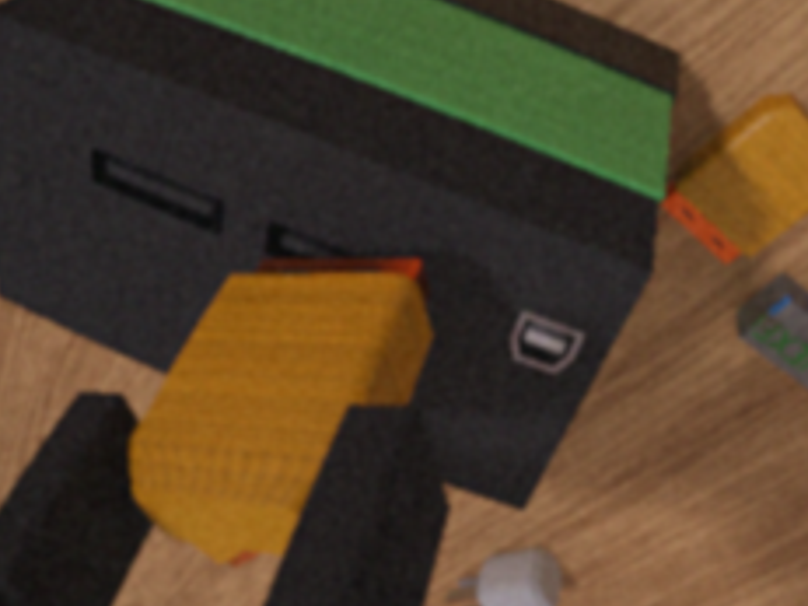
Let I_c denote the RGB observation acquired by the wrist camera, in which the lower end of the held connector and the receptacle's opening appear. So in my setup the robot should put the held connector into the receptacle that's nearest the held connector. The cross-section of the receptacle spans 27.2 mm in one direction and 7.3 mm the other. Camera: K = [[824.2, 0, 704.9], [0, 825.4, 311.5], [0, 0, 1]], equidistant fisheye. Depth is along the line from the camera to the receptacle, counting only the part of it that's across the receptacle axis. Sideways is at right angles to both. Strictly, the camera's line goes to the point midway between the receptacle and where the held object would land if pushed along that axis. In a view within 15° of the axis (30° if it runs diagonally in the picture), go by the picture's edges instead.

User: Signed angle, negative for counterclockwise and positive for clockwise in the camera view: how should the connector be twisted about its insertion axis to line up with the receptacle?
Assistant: 26°
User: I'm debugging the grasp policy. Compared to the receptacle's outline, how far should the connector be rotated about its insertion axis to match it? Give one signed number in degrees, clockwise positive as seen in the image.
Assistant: 26°
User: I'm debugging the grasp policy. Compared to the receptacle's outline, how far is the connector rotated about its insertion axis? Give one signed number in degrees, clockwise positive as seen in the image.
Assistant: -26°
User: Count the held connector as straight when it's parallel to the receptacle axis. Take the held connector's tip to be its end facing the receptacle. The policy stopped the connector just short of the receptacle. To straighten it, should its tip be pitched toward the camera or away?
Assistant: Its tip should be pitched away from the camera.
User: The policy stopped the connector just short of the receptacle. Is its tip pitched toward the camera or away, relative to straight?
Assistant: Its tip is pitched toward the camera.
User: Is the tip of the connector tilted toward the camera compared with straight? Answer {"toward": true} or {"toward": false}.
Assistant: {"toward": true}
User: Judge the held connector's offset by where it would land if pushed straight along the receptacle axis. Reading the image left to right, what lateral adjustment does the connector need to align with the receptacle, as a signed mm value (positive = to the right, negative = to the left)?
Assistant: -1 mm
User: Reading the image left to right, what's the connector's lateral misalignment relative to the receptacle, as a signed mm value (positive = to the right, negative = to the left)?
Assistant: +1 mm
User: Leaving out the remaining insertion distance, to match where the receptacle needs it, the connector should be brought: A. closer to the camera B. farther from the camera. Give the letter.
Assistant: B
